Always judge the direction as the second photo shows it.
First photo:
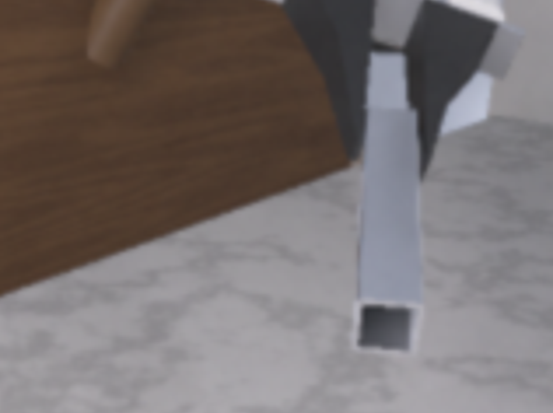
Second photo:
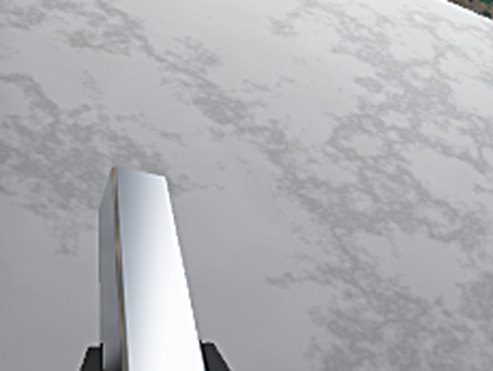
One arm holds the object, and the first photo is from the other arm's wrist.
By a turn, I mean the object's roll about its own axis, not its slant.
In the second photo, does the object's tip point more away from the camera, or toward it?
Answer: Away
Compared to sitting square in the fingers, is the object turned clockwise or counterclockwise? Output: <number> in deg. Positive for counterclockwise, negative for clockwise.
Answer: -15
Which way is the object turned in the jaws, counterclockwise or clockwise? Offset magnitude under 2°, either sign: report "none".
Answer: Clockwise
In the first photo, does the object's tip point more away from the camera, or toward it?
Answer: Toward
